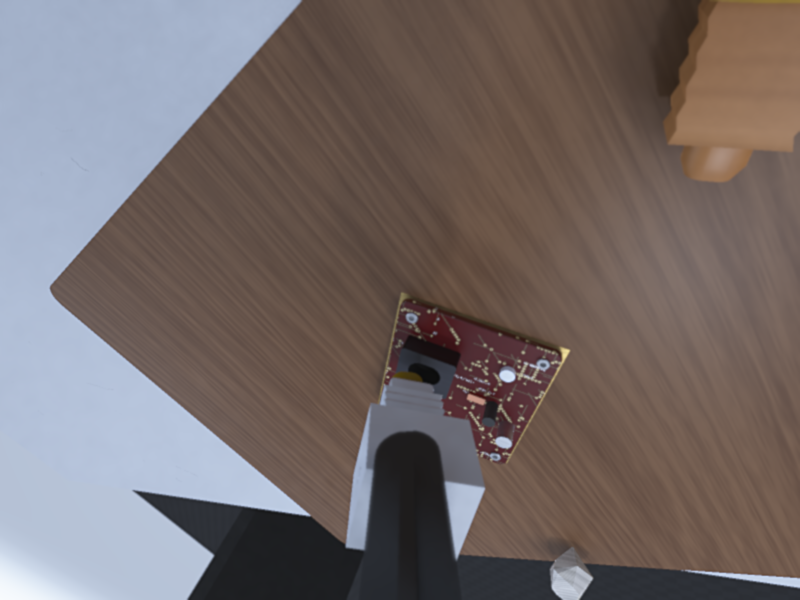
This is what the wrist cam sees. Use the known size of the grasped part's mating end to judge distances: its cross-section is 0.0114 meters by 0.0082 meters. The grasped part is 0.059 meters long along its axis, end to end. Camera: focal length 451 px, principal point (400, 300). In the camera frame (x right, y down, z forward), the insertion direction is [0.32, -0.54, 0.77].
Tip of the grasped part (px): (406, 381)
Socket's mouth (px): (424, 374)
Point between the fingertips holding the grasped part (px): (413, 486)
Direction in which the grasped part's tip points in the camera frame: [-0.01, -0.40, 0.92]
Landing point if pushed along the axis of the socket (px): (412, 369)
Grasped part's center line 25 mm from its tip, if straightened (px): (382, 434)
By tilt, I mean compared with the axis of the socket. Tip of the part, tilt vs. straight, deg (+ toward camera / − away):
-16.8°
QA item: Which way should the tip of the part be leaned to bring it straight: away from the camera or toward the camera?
The tip should be leaned 16.8° toward the camera.
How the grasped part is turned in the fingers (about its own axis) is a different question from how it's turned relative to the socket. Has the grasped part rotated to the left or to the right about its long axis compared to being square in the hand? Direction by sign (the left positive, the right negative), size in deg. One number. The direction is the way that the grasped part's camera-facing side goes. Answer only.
-18.2
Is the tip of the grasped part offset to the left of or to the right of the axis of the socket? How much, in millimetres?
Left, 5 mm
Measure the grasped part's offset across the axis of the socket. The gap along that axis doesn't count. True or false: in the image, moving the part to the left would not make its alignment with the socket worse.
False
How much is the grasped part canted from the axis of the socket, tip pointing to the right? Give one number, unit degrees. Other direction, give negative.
-15.2
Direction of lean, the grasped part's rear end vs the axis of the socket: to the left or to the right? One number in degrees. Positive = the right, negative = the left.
15.2
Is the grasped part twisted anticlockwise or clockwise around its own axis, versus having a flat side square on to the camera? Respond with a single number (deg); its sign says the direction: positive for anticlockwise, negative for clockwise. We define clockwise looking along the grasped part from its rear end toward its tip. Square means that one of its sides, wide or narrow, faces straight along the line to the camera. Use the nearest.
-15.2
